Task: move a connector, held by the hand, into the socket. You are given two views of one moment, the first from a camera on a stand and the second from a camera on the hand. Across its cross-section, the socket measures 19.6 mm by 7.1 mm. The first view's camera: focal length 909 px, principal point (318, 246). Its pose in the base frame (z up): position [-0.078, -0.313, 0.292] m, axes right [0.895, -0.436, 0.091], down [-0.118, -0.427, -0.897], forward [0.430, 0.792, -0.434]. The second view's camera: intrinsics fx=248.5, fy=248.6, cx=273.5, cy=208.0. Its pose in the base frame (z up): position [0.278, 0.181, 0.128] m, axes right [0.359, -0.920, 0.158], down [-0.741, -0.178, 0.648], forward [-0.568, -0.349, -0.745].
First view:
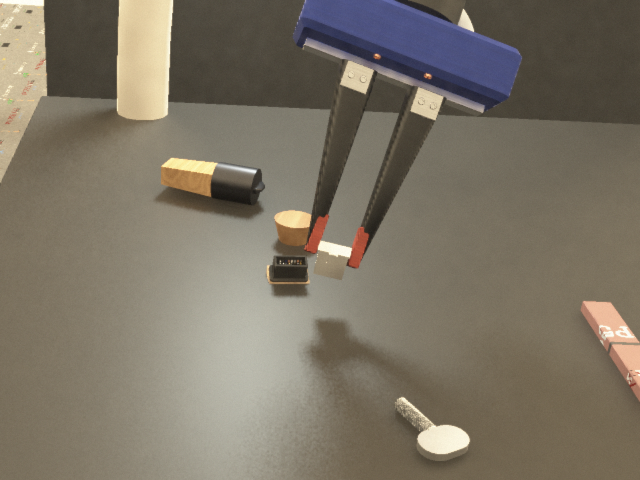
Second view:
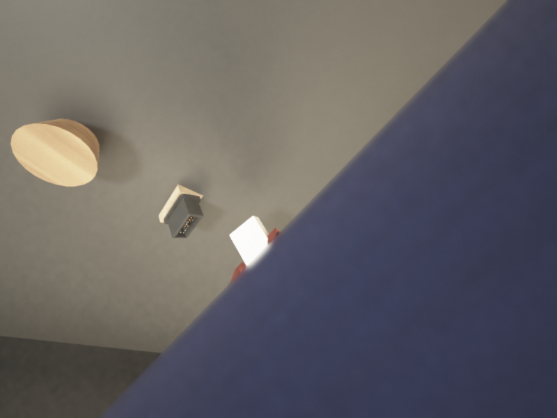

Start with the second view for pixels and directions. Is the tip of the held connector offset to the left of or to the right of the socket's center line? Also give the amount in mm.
right, 30.2 mm

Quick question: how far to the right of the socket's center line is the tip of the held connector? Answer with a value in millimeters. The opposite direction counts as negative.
+30.2

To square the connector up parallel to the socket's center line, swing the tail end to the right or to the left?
left

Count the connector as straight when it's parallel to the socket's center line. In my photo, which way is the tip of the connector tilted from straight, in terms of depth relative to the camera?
Toward the camera

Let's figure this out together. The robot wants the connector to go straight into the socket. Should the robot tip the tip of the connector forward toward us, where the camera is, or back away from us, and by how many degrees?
Back away from us, 7 degrees.

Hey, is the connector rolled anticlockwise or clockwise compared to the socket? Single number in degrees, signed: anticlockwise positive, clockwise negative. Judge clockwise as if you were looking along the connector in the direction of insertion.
-16

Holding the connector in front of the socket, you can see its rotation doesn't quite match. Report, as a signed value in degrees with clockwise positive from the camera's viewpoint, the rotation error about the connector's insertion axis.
+16 degrees

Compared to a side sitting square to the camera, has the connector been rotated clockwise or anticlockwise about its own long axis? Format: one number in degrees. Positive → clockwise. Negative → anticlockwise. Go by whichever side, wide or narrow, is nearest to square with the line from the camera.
-21
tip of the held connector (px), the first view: (328, 273)
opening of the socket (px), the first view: (290, 260)
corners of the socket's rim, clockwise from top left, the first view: (276, 256), (304, 256), (305, 264), (276, 264)
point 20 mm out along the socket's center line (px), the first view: (294, 241)
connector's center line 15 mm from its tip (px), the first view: (331, 261)
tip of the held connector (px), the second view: (243, 225)
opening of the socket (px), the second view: (188, 227)
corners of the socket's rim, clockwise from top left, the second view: (190, 216), (201, 217), (186, 237), (175, 237)
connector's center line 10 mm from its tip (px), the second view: (251, 239)
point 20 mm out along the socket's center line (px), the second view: (197, 255)
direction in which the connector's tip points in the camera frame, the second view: [-0.52, -0.77, 0.36]
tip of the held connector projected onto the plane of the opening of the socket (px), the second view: (235, 208)
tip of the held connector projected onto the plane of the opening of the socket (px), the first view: (324, 286)
